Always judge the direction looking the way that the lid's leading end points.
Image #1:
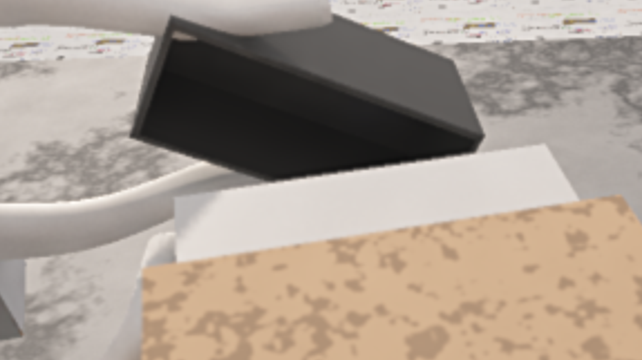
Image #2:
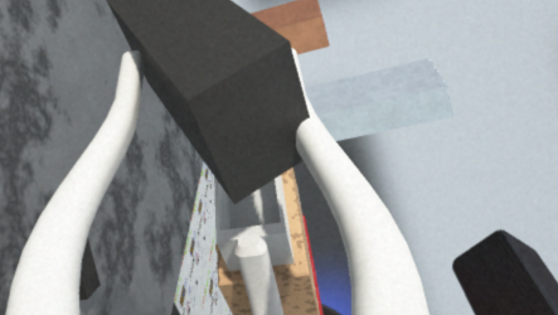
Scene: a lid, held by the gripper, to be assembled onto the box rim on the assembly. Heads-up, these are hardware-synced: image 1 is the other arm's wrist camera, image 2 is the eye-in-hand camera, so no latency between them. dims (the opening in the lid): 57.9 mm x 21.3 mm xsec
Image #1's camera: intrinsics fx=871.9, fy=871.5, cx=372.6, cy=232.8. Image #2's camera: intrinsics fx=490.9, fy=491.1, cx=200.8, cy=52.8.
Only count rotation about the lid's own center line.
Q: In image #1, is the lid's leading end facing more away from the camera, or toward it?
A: Toward
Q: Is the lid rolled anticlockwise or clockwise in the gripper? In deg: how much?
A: 25.9° anticlockwise
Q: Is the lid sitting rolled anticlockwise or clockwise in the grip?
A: Anticlockwise
